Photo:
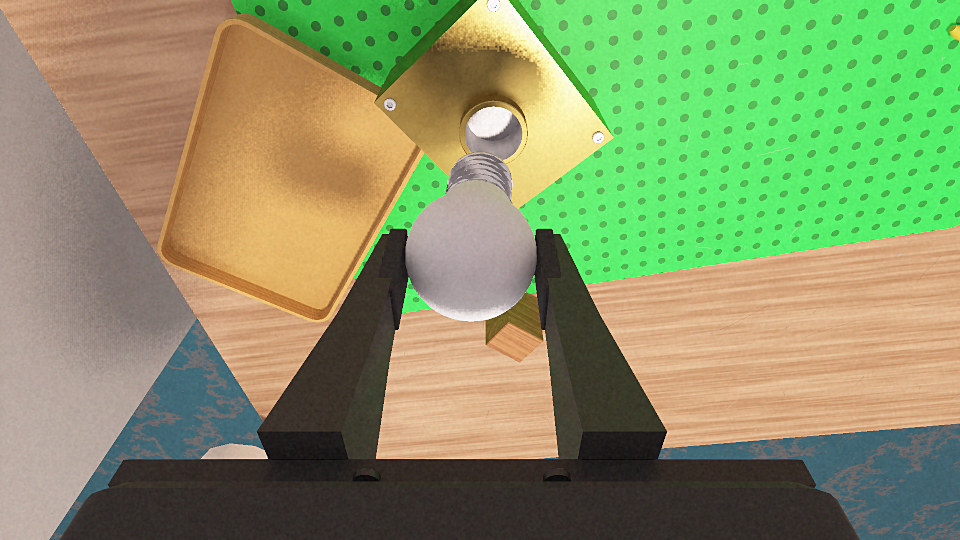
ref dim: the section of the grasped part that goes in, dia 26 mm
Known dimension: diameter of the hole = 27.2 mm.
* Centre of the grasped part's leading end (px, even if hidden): (480, 179)
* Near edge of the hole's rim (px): (493, 106)
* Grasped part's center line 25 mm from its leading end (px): (476, 211)
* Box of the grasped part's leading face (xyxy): [451, 152, 510, 205]
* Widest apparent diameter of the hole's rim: 58 px
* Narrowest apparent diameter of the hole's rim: 55 px
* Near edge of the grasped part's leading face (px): (480, 152)
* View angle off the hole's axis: 22.0 deg
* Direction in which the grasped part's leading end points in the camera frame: [0.05, -0.59, 0.81]
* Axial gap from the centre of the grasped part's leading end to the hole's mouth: 44.4 mm
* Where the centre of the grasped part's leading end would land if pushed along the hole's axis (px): (481, 136)
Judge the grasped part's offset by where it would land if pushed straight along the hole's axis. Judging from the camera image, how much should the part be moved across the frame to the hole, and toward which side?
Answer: 5.8 mm toward the right
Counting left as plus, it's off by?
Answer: 5.8 mm
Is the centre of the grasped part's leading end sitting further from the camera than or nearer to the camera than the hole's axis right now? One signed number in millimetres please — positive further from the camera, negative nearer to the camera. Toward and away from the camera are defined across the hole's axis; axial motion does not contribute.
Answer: 0.7
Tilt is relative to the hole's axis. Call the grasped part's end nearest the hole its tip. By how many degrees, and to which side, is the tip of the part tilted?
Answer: 3.1° to the right
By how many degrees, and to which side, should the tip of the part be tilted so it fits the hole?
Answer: 3.1° to the left
